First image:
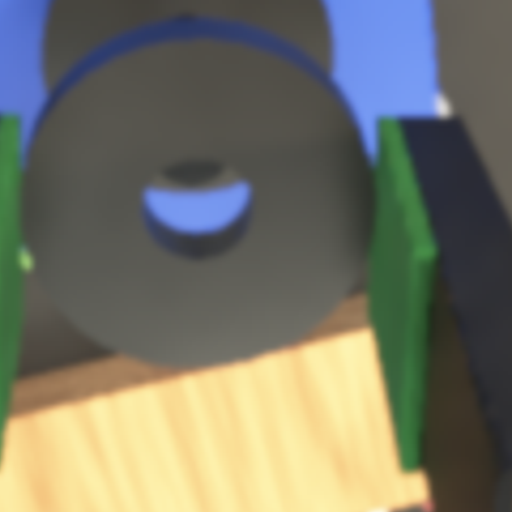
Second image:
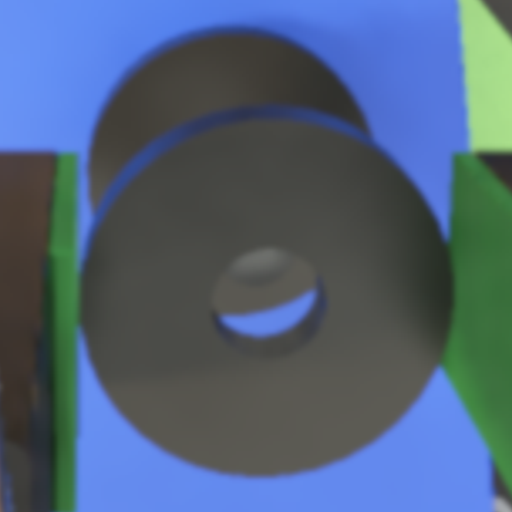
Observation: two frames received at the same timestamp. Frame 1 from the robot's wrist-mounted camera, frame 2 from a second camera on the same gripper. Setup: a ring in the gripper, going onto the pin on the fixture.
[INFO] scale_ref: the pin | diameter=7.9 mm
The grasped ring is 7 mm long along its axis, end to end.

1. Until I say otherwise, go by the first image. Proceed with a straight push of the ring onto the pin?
Yes. It's lined up and straight, so slide it straight on.
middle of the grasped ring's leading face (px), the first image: (196, 183)
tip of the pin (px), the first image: (191, 149)
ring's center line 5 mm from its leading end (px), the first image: (197, 203)
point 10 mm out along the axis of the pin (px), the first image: (192, 188)
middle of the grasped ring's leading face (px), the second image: (261, 282)
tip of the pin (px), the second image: (256, 246)
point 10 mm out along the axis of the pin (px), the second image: (266, 277)
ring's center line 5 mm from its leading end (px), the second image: (267, 299)
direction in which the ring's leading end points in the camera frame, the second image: [-0.06, -0.18, 0.98]
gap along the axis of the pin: 10.0 mm
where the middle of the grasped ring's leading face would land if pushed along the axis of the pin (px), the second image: (251, 252)
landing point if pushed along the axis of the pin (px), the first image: (195, 145)
